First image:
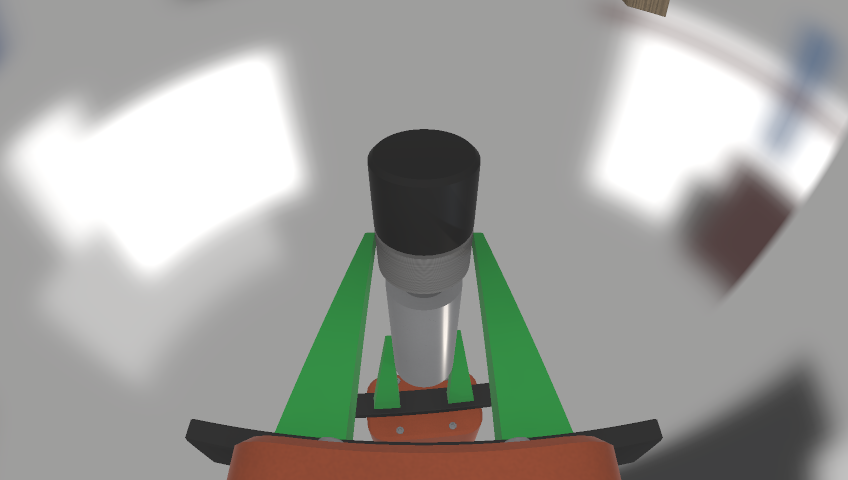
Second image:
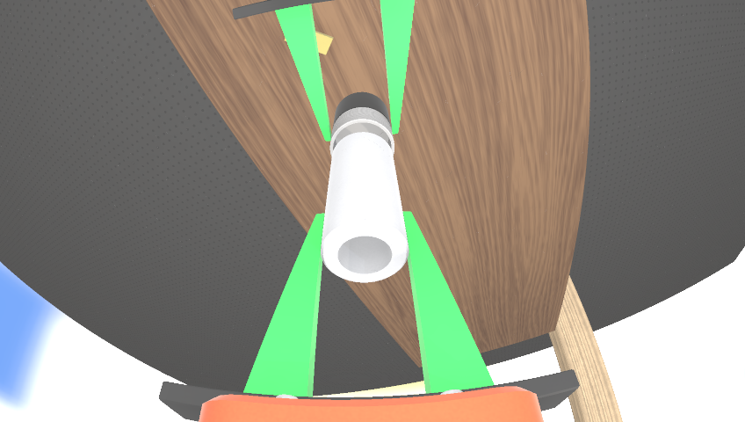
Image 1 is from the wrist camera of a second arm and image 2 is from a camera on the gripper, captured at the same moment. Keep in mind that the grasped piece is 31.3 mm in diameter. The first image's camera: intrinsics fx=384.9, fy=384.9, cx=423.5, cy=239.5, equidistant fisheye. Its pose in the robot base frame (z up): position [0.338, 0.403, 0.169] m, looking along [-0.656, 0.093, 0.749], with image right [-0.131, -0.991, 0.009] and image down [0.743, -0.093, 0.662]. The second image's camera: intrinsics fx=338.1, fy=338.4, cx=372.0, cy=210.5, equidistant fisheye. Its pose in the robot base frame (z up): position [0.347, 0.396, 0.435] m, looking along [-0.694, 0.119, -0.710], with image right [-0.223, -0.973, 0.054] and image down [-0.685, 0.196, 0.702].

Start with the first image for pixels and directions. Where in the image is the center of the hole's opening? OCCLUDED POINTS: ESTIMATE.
[424, 259]
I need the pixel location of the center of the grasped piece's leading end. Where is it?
[424, 279]
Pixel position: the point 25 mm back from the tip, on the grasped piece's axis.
[424, 316]
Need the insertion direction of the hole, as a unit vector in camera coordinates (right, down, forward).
[0.00, -0.74, -0.67]
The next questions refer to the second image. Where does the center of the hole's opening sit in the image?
[362, 149]
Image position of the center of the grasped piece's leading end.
[362, 159]
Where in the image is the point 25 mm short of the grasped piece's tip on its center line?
[363, 187]
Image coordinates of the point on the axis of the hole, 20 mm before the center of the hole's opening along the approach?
[362, 168]
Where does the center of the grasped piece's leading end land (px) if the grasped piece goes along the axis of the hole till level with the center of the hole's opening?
[362, 149]
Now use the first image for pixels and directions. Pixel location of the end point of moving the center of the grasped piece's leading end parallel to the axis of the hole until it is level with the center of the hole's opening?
[424, 259]
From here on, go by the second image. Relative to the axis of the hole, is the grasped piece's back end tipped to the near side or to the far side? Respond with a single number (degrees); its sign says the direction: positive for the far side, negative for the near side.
0
